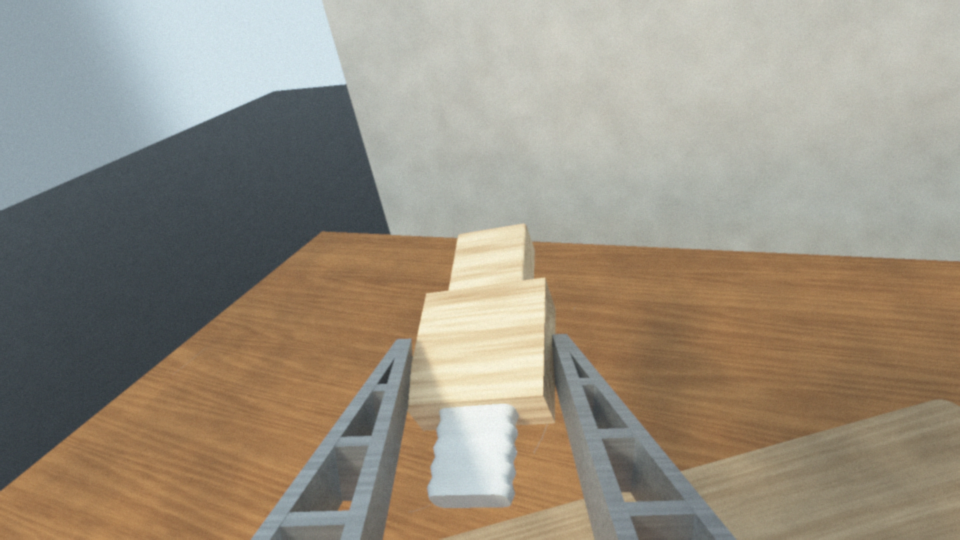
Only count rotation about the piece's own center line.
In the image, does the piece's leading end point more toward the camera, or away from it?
away
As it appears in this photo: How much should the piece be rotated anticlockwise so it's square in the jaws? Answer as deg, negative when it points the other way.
-16
